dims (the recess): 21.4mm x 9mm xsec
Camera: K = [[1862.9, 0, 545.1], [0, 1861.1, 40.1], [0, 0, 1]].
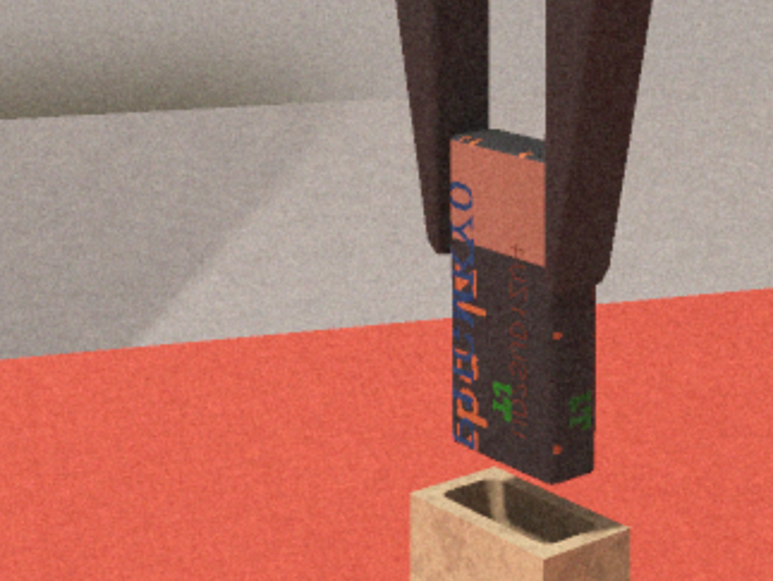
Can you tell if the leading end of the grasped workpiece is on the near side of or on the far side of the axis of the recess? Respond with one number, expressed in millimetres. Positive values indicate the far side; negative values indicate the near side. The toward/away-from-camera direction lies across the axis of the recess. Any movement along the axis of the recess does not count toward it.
0.1
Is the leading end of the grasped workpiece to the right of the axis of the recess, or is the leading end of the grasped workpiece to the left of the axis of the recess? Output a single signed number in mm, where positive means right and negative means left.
0.6
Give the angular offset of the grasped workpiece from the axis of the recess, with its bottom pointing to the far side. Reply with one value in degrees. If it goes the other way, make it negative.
0.4
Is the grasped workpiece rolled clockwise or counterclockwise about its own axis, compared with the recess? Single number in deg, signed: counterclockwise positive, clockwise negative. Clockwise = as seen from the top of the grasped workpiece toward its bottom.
0.0
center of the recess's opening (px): (517, 509)
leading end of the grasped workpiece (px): (522, 456)
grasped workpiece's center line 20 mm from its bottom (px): (522, 301)
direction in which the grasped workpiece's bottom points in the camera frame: [0.00, 0.99, 0.15]
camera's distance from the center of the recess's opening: 24.1 cm
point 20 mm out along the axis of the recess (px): (518, 356)
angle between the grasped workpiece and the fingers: 0.3 degrees
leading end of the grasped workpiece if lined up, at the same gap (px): (517, 456)
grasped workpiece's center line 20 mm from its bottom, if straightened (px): (522, 301)
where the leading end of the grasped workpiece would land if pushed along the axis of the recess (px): (522, 509)
